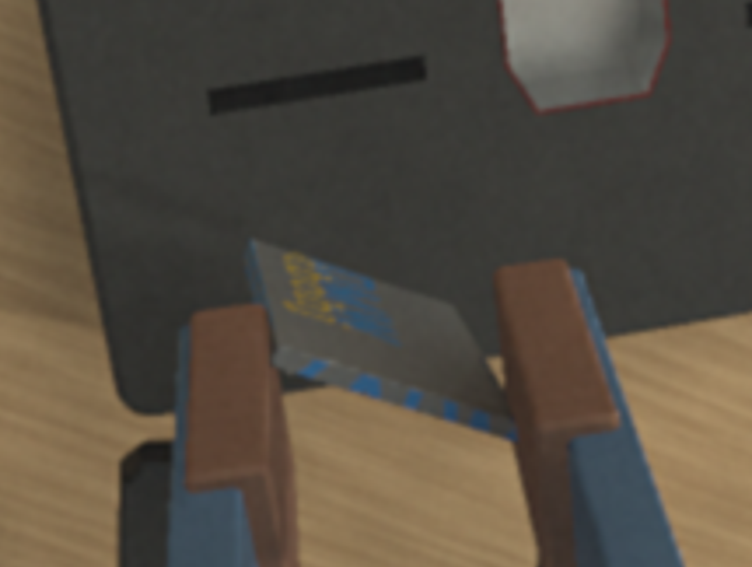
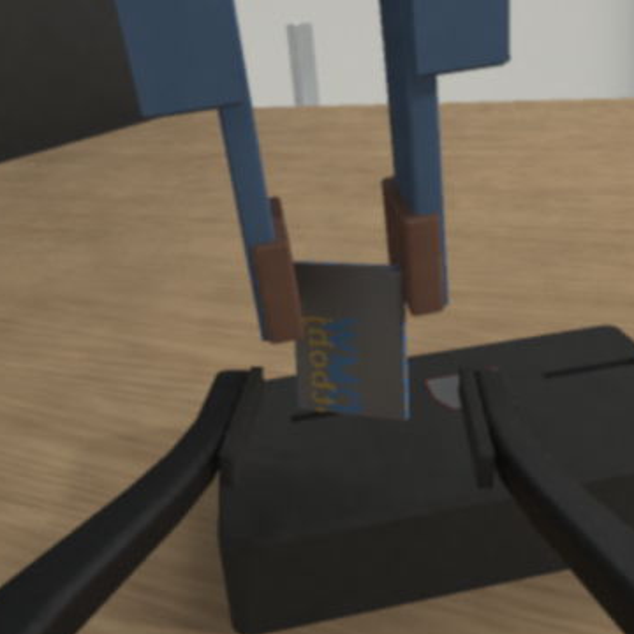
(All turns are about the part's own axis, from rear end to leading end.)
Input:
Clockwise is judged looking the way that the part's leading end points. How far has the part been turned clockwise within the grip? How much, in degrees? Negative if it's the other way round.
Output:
+29

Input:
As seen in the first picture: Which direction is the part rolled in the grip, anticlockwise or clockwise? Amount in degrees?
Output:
clockwise, 29 deg

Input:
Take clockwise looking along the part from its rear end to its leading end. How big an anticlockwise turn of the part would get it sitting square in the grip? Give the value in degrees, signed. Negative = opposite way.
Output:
+29

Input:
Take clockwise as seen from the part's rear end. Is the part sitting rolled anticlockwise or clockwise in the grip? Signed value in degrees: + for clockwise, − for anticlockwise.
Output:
+29
